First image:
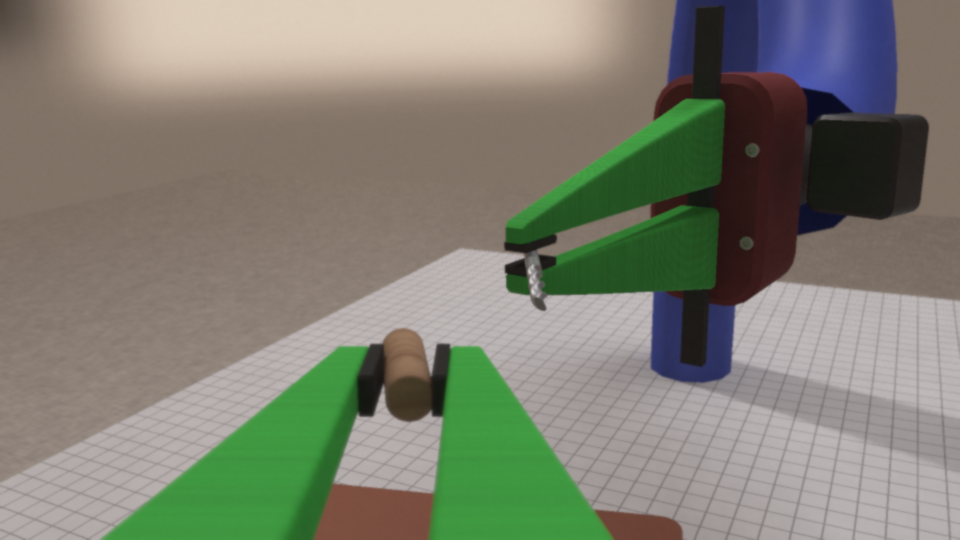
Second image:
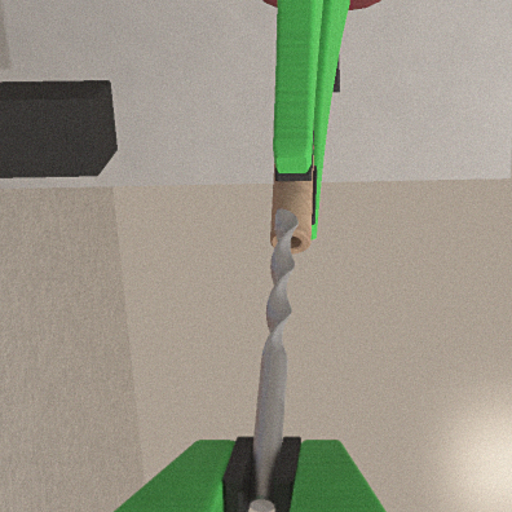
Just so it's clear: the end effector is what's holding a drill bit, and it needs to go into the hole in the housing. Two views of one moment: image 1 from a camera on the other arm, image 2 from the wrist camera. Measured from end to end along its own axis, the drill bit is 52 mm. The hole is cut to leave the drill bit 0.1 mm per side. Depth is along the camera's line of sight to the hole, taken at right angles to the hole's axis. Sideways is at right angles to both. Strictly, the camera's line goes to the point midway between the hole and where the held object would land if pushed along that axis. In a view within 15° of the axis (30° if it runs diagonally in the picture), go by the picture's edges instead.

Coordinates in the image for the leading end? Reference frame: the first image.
(540, 304)
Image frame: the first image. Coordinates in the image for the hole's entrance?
(402, 347)
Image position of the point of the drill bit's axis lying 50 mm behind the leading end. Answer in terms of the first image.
(530, 252)
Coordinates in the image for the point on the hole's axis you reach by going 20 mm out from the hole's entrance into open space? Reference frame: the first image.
(397, 315)
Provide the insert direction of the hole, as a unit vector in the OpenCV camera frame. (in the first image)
[0.14, 0.24, -0.96]
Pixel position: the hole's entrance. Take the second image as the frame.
(290, 243)
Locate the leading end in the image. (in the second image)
(287, 214)
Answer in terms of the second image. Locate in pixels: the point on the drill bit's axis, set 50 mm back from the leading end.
(263, 490)
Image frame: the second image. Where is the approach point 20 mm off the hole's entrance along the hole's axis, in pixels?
(286, 334)
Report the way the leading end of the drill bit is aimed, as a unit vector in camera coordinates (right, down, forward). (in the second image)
[0.01, -0.76, 0.65]
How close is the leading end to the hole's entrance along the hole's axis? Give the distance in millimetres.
16.3 mm
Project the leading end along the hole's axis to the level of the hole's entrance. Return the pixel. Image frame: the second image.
(290, 135)
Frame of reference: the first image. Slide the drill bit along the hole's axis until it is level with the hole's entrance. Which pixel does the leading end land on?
(558, 328)
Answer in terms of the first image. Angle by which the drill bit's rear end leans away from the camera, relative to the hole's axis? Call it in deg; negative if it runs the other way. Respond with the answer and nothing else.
4
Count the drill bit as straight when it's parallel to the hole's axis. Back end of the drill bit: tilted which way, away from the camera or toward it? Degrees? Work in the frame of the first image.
Away from the camera, 4°
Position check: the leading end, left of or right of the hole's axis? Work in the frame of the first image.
right
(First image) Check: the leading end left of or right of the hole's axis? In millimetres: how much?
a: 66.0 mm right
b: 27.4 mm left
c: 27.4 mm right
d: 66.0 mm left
c
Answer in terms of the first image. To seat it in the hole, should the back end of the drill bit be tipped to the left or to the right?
left
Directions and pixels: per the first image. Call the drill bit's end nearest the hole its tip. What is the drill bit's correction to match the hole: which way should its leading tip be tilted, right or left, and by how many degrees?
Right, 8 degrees
